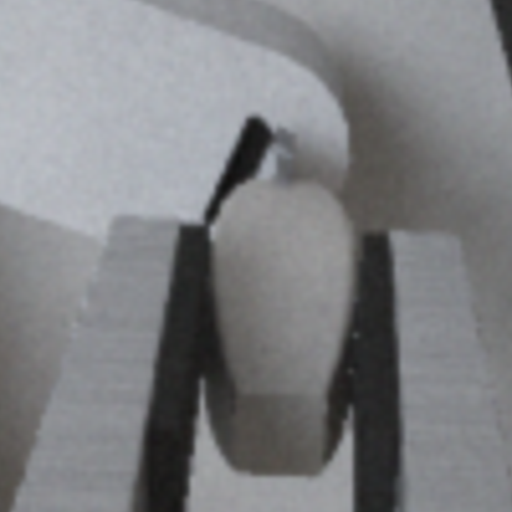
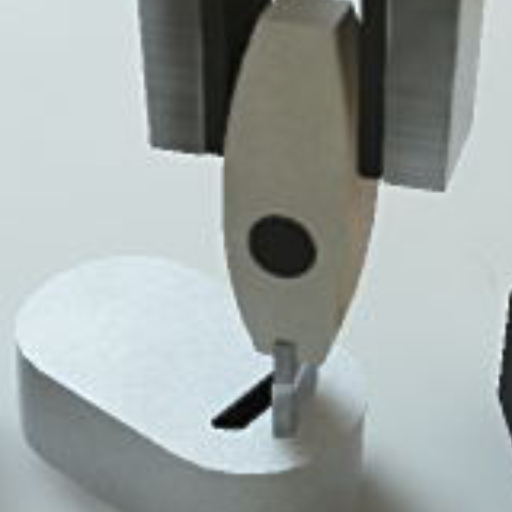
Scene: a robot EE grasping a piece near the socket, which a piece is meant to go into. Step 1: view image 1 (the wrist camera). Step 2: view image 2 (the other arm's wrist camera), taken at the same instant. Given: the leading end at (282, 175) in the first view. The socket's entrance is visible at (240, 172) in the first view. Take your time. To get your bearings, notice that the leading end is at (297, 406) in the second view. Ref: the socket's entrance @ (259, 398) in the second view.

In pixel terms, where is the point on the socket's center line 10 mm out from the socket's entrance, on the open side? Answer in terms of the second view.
(262, 322)
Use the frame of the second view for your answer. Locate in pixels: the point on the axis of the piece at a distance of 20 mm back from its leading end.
(300, 247)
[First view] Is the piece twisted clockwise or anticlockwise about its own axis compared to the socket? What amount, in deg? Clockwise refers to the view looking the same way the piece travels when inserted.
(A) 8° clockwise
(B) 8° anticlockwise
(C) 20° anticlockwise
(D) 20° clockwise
C
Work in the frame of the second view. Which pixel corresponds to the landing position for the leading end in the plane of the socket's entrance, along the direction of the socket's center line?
(297, 408)
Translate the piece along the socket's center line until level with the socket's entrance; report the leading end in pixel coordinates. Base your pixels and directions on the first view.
(282, 174)
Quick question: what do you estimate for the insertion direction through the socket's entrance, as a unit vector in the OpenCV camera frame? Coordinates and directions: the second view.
[-0.02, 0.91, 0.40]
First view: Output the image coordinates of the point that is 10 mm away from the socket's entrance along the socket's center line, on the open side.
(240, 219)
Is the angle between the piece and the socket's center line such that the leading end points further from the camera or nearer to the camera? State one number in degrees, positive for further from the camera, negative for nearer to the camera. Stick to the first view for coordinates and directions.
1
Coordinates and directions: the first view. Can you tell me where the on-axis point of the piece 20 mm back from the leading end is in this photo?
(281, 272)
